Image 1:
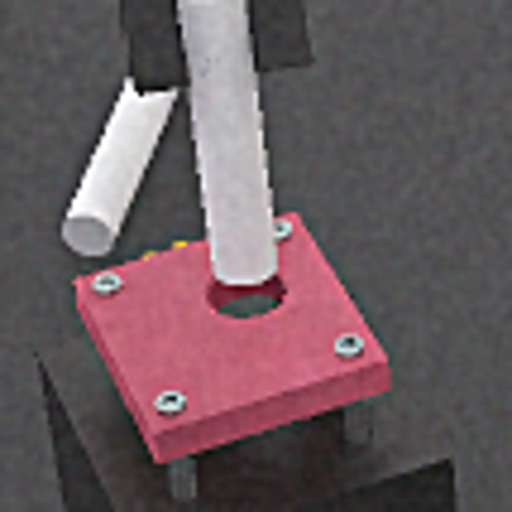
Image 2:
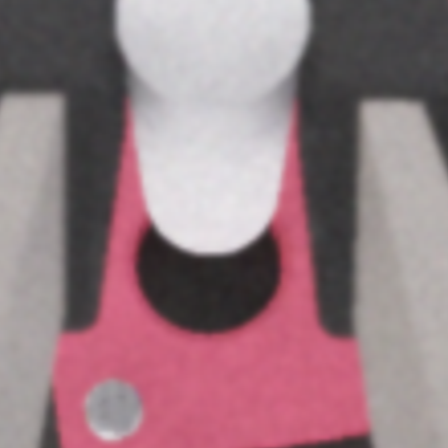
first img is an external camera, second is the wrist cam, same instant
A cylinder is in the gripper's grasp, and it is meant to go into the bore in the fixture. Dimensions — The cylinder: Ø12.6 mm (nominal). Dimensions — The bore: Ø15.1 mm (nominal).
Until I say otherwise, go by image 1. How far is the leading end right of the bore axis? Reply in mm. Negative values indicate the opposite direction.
0.3
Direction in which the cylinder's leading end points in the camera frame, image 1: [0.11, 0.83, 0.54]
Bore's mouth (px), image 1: [247, 290]
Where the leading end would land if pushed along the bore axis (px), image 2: [210, 205]
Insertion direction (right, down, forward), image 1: [0.11, 0.83, 0.54]
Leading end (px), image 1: [245, 264]
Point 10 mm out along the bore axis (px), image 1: [241, 249]
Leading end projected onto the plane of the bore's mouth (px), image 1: [251, 307]
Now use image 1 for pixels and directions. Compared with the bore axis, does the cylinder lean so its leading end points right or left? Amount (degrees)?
0°
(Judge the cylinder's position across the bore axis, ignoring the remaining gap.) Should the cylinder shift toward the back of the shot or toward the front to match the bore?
Toward the back
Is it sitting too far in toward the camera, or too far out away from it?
Too far in toward the camera
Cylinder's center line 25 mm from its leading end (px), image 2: [211, 134]
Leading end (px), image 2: [210, 187]
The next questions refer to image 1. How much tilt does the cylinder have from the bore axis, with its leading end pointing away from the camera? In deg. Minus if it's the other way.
0
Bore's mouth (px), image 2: [208, 257]
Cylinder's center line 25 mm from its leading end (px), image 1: [231, 159]
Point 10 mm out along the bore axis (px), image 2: [208, 242]
